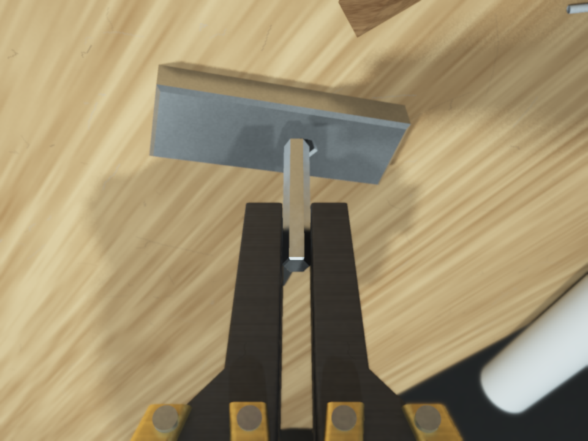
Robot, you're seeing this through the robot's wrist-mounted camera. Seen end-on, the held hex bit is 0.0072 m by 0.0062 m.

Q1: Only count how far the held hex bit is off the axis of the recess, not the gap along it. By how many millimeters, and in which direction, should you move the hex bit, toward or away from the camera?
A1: 12 mm away from the camera

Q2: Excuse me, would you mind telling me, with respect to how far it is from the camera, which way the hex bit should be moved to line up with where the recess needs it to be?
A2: Farther from the camera

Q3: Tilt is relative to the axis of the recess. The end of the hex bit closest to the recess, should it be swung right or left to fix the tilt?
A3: It should be swung left.

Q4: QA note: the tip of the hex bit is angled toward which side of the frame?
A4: Right

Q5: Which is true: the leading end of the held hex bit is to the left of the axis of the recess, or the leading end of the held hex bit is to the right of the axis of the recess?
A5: Left

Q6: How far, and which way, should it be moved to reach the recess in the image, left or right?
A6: 2 mm right

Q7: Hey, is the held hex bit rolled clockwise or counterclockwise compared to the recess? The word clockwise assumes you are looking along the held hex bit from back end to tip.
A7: Counterclockwise

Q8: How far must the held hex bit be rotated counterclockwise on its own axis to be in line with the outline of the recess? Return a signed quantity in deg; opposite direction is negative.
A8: -14.9

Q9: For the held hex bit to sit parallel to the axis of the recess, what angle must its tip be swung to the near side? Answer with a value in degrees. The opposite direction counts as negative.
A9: -1.5

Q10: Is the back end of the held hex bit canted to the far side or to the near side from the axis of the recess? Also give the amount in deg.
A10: 1.5° to the far side
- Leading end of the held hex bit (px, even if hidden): (296, 145)
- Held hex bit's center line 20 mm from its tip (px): (296, 198)
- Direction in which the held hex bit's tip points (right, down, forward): [0.00, -0.78, 0.62]
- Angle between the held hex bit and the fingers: 0.0°
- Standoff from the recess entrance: 11 mm
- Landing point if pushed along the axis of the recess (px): (293, 121)
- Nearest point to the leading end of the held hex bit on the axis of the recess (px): (306, 172)
